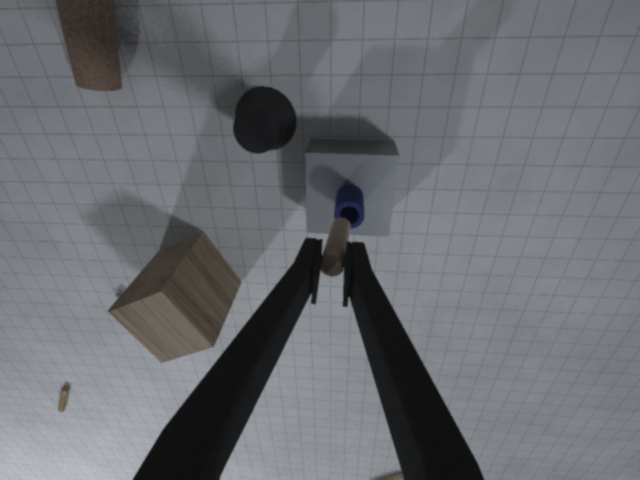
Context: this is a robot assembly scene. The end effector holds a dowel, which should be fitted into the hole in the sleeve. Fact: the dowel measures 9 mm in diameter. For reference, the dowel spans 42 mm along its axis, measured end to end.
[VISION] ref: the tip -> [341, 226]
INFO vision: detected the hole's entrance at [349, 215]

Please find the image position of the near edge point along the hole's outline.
[349, 206]
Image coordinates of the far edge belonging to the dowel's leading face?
[341, 233]
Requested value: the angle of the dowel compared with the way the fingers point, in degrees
6
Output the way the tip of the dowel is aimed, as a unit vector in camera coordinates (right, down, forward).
[0.14, -0.40, 0.91]
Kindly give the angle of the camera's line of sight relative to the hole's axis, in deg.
28
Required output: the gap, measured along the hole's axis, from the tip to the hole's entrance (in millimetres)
12.5
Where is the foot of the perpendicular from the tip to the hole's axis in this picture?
[349, 228]
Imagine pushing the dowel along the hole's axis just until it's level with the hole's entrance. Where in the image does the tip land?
[342, 213]
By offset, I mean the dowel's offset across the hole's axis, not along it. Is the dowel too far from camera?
No
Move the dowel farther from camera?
Yes
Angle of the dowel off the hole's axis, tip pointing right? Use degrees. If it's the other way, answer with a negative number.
4
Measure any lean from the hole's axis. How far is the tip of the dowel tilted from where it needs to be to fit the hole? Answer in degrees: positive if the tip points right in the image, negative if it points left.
+4°
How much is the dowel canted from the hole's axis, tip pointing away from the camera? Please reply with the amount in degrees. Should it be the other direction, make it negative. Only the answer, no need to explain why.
9
